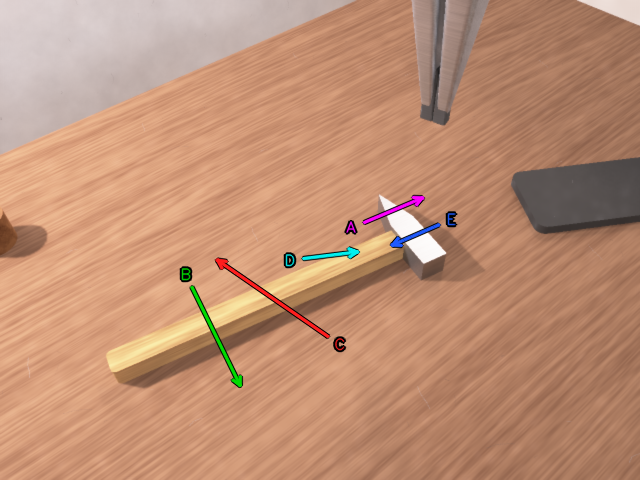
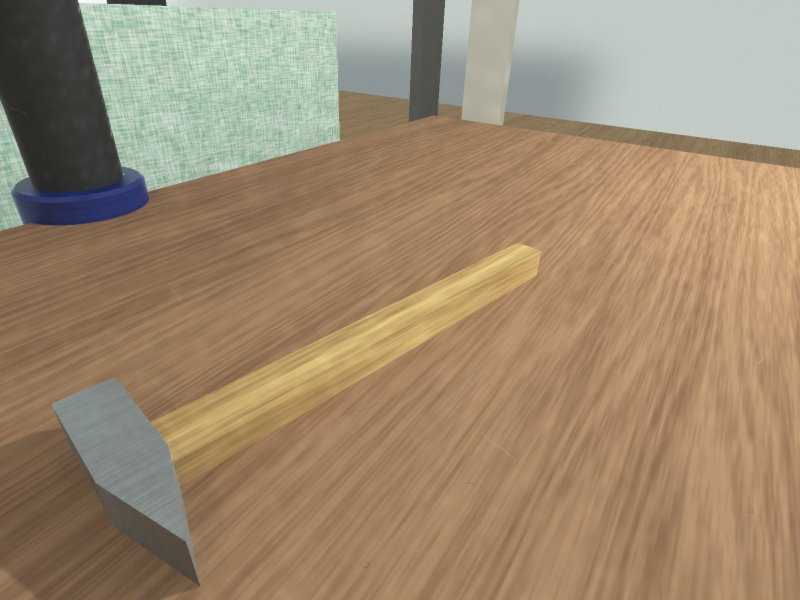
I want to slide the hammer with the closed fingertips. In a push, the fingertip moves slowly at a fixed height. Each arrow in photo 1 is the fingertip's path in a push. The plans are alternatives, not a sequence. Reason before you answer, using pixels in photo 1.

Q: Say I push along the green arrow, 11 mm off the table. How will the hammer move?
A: Center of mass: [388, 249]
Path: [192, 287] to [240, 385]
Looking along the push, its line passes 149 mm right of the center of mass.
Pushing on the right turns it counterclockwise.
Answer: It slides, and turns counterclockwise by about 25° (seen from above).

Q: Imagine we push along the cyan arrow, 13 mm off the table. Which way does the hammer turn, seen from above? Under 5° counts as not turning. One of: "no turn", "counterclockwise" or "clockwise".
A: Center of mass: [388, 249]
Path: [303, 258] to [357, 251]
Looking along the push, its line passes 1 mm right of the center of mass.
The fingertip meets that side 70° from head-on, so it slides along it, and the force ends up right of the center of mass.
That turns it counterclockwise.
Answer: counterclockwise
